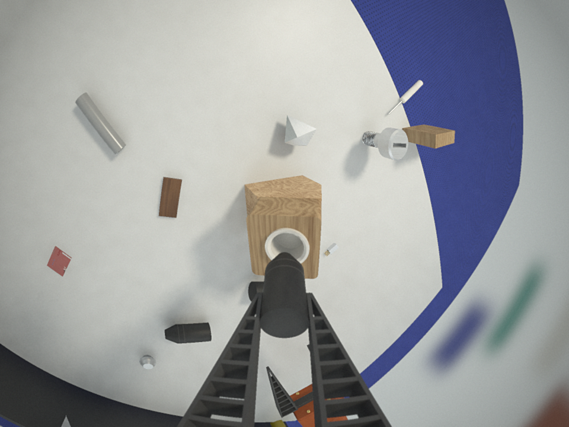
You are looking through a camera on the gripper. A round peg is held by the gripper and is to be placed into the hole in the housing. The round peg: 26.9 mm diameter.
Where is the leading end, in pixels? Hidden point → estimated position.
(284, 259)
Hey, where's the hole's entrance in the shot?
(286, 249)
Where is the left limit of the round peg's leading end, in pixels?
(276, 257)
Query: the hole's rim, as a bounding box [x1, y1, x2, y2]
[270, 234, 303, 262]
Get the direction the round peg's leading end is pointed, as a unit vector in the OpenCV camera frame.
[0.00, -0.42, 0.91]
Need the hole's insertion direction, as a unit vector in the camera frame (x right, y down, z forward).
[0.14, -0.42, 0.90]
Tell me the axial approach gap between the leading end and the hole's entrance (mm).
13.5 mm
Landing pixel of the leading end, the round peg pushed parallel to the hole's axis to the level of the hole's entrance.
(286, 249)
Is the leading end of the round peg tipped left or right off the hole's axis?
Left
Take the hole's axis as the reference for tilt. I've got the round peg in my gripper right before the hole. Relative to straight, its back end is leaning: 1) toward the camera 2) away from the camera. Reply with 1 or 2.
1
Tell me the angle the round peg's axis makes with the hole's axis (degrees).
8 degrees
